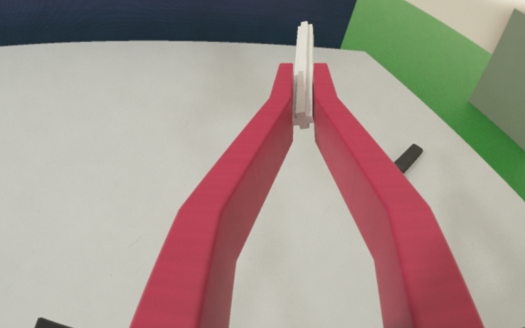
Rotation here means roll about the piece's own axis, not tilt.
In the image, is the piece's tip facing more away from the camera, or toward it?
Away
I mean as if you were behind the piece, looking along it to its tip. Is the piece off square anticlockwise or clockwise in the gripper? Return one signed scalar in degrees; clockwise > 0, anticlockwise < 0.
-11.9
